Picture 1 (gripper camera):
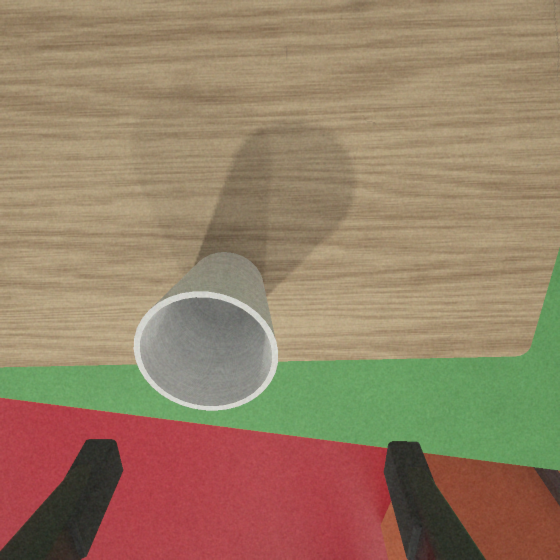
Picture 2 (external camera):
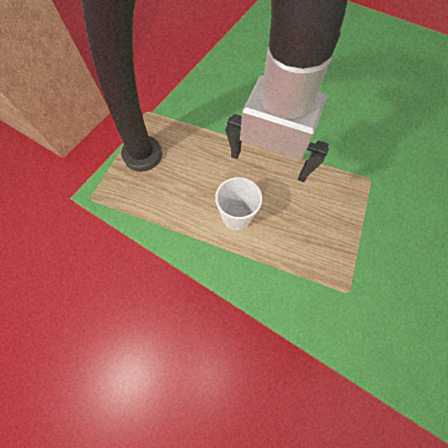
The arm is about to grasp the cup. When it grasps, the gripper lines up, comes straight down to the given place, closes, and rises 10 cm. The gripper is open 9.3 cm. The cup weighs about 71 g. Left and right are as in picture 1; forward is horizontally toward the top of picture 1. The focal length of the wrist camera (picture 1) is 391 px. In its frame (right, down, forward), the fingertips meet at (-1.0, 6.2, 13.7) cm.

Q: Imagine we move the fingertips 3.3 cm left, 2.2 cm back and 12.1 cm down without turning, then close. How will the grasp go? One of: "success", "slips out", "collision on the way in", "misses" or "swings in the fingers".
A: success

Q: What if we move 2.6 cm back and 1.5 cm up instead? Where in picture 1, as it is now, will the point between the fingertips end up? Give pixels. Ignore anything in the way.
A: (251, 545)

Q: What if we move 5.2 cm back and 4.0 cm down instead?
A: (261, 463)

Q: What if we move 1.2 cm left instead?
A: (217, 456)

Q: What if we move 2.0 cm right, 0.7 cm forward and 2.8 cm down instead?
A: (305, 386)
